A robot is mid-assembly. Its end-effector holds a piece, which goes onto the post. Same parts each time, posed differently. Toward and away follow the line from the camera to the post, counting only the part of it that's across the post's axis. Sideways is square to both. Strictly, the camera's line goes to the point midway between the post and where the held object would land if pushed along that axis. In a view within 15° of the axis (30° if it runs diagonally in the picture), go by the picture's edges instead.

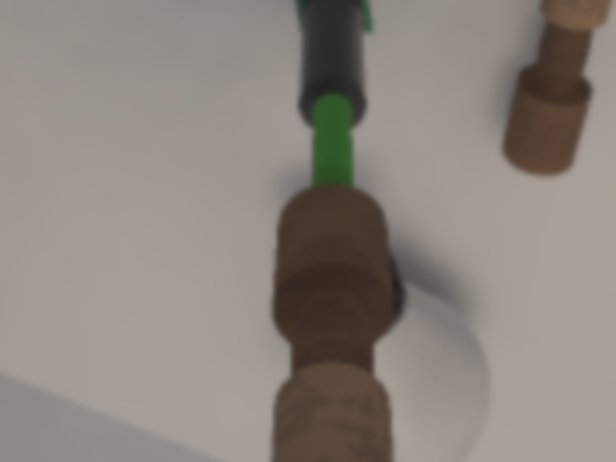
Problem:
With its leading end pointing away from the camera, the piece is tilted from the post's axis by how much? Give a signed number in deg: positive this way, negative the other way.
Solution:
0
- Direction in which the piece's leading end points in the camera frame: [0.00, -0.49, 0.87]
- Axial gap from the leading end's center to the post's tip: 12.5 mm

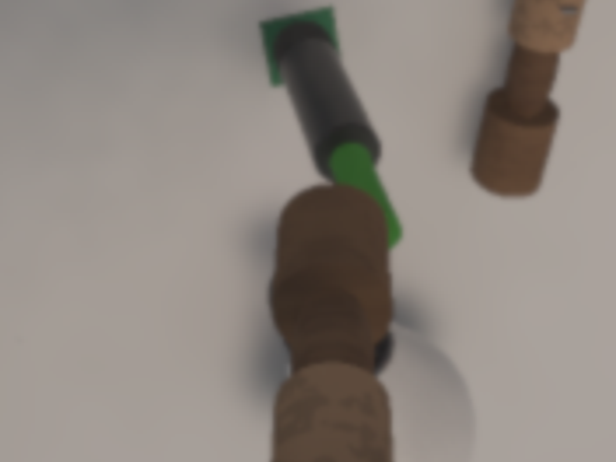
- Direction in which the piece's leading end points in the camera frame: [0.00, -0.49, 0.87]
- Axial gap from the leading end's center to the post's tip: 2.4 mm

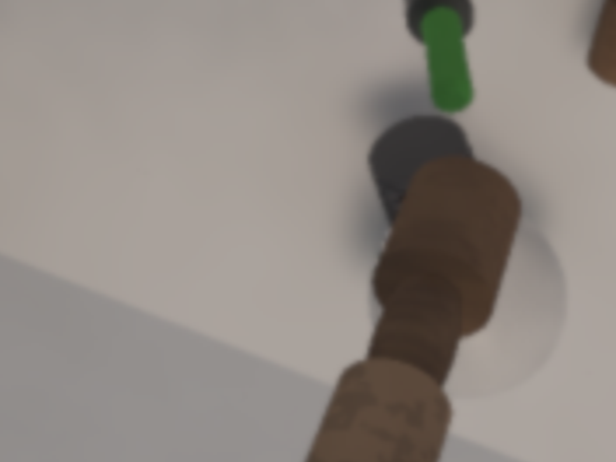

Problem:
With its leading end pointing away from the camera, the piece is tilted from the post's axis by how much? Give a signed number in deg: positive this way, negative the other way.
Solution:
0
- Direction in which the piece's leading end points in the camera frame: [0.31, -0.57, 0.76]
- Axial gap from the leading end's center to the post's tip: 24.3 mm

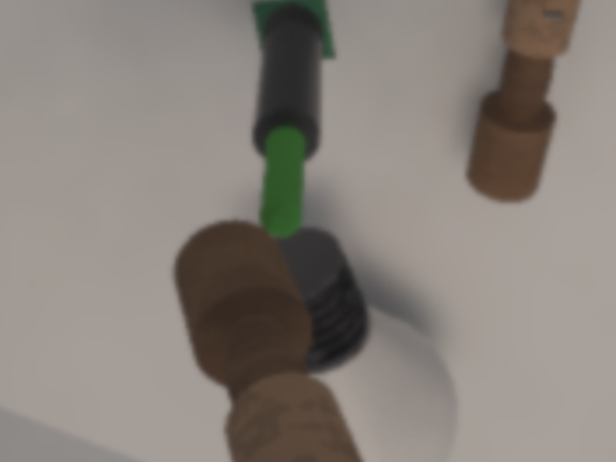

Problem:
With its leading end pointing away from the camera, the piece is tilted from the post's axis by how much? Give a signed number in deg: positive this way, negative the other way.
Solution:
8
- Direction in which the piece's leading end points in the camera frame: [-0.26, -0.38, 0.89]
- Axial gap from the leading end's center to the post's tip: 10.2 mm

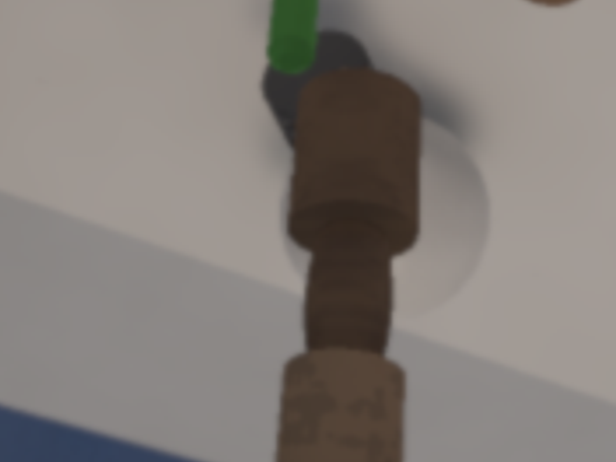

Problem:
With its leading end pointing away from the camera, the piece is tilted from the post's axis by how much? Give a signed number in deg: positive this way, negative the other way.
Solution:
-14
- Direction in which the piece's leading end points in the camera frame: [0.06, -0.83, 0.55]
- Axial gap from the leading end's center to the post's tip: 8.9 mm

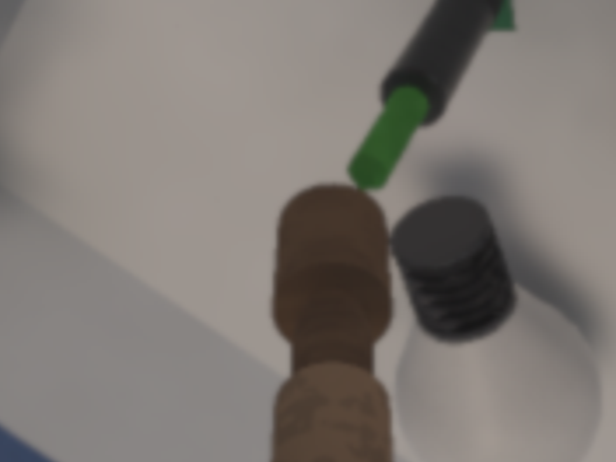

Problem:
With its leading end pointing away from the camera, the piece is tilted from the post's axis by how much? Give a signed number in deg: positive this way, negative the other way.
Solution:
10
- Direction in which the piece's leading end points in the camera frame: [0.00, -0.49, 0.87]
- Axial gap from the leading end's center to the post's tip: 13.6 mm

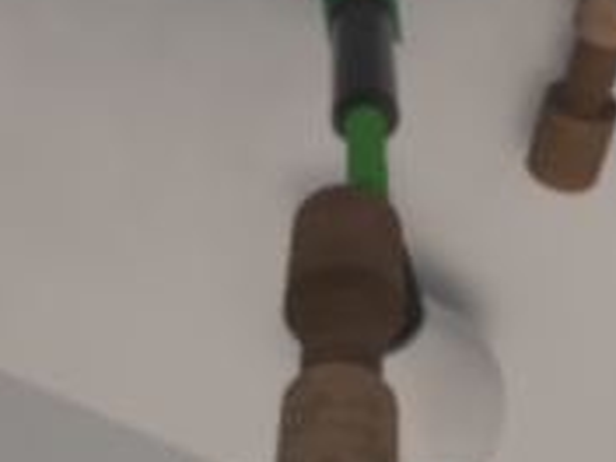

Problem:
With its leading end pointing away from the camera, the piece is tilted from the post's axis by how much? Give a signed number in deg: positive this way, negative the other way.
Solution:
0
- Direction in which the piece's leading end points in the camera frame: [0.03, -0.49, 0.87]
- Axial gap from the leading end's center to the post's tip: 8.8 mm

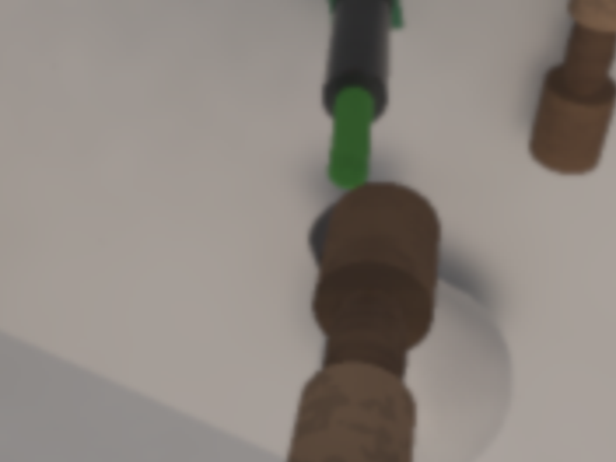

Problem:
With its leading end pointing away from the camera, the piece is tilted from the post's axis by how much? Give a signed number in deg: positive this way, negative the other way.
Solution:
0
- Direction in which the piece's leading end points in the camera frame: [0.13, -0.49, 0.86]
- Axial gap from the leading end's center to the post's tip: 18.8 mm
